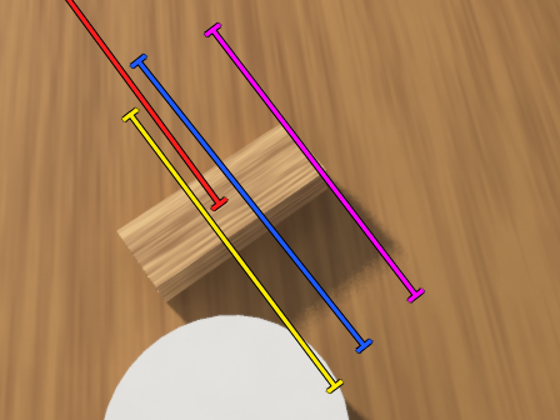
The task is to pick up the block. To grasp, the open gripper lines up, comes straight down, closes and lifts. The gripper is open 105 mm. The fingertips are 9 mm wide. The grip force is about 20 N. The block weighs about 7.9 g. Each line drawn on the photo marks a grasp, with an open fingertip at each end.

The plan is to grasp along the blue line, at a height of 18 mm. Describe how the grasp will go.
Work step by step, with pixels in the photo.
Open fingertips: (138, 61) and (364, 345)
Way in: clear.
Between the pads: nothing. They close 6 mm short of it.
Answer: The fingers miss it, and close on air.
